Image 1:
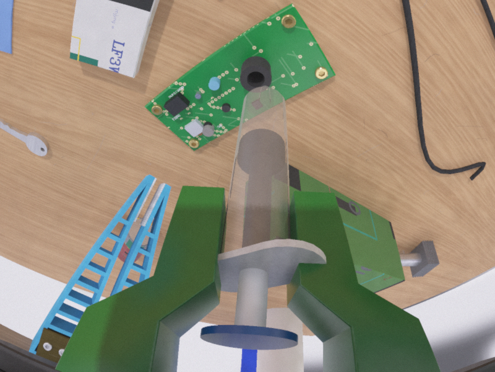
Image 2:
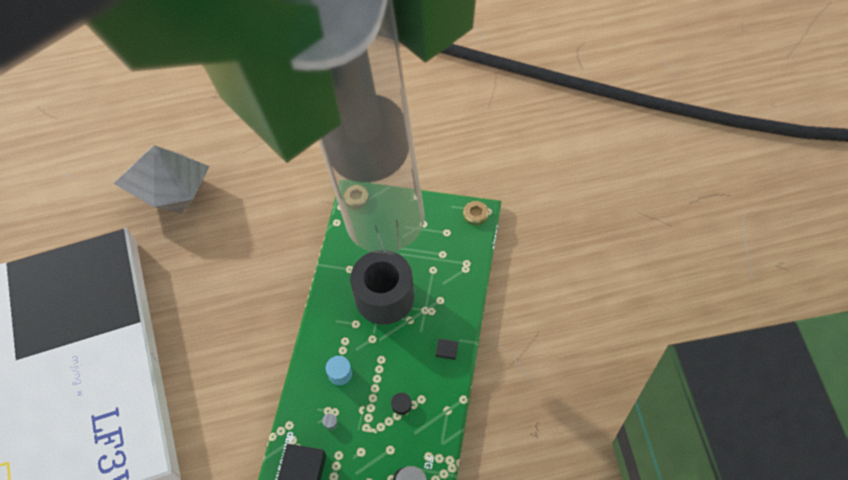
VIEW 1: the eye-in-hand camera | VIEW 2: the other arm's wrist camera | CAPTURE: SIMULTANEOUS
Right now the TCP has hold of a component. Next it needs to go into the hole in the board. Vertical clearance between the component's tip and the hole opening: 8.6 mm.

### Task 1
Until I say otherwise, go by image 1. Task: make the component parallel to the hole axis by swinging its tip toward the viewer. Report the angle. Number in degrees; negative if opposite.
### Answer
1
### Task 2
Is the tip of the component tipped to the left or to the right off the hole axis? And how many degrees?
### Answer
2° right
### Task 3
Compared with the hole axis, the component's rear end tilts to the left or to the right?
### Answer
left
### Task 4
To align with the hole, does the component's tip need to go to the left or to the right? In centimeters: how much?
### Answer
0.39 cm left
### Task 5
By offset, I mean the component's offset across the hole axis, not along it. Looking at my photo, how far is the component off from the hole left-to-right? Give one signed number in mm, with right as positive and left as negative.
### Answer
+3.9 mm
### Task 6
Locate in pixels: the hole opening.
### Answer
[255, 79]
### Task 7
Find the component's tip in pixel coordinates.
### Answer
[265, 89]
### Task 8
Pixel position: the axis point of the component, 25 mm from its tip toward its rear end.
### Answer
[263, 125]
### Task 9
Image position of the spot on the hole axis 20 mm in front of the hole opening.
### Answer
[255, 104]
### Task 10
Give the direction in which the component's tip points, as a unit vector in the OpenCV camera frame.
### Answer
[0.08, -0.75, 0.66]
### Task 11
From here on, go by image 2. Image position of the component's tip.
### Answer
[391, 246]
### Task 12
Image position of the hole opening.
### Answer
[381, 277]
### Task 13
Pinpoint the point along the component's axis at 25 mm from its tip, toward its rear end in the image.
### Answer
[376, 182]
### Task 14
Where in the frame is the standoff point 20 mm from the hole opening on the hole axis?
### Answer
[373, 231]
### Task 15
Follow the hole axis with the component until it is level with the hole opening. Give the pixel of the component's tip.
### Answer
[394, 265]
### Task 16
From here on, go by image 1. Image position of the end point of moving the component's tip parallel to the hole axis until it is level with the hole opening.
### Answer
[264, 79]
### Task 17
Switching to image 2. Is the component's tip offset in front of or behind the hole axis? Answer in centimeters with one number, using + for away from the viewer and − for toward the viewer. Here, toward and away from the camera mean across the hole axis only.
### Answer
0.23
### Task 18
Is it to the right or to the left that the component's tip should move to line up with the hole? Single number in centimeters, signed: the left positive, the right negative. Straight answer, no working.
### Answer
0.32
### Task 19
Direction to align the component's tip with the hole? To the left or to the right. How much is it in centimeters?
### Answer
0.32 cm left
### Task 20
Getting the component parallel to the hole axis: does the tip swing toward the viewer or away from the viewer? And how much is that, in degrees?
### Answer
0°
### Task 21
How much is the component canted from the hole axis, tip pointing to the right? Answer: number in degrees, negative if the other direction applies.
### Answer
3
